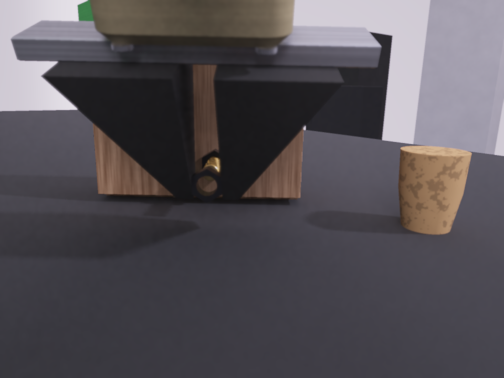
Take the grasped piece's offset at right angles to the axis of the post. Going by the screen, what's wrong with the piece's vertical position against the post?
It's low
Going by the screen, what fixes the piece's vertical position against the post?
Bring it higher
